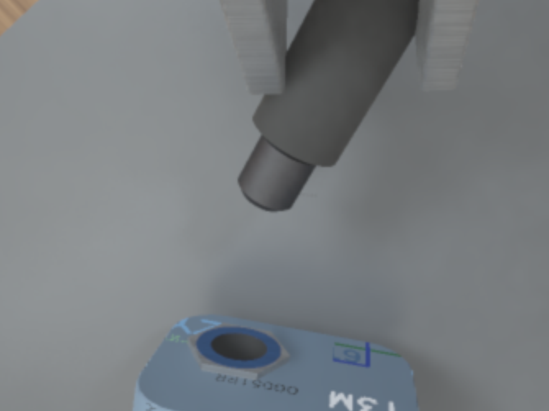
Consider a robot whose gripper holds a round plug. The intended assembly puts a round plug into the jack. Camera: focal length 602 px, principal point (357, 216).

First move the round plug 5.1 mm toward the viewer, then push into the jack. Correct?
No. That move goes the wrong way. Tilt the round plug's tail end 18° to the left and 13° away from the viewer, pivoting on its tip. Move the round plug 5.1 mm away from the viewer. Then slide it straight in.
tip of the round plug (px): (261, 198)
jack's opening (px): (239, 346)
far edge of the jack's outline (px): (241, 333)
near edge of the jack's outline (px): (237, 360)
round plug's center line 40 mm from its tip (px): (369, 9)
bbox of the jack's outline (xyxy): [210, 333, 267, 360]
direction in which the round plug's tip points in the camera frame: [-0.51, 0.77, 0.39]
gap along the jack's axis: 34.3 mm
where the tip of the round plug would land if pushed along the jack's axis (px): (235, 358)
